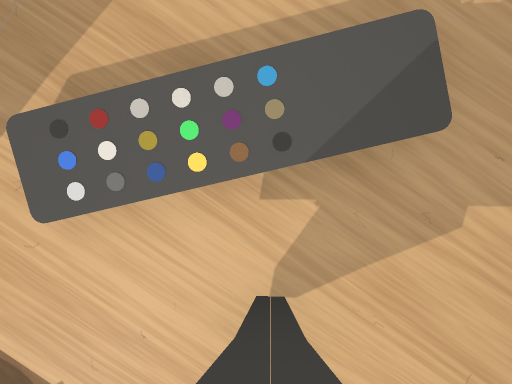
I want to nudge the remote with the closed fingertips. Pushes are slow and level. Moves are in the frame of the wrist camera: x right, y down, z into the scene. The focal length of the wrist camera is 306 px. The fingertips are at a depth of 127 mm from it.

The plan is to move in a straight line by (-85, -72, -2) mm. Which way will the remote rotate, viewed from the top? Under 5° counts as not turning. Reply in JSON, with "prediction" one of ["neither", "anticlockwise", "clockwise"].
{"prediction": "clockwise"}

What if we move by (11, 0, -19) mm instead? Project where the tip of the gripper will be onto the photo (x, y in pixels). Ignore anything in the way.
(305, 325)
